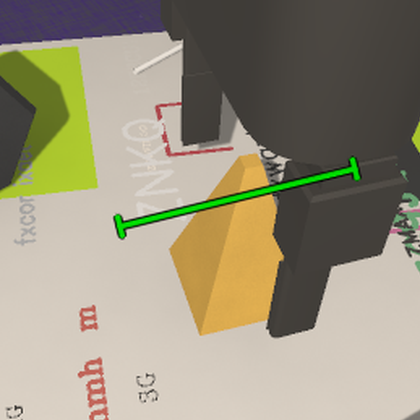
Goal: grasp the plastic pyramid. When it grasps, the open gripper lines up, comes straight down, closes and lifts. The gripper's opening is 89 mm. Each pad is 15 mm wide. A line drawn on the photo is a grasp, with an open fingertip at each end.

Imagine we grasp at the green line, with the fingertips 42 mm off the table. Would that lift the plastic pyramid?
Yes.
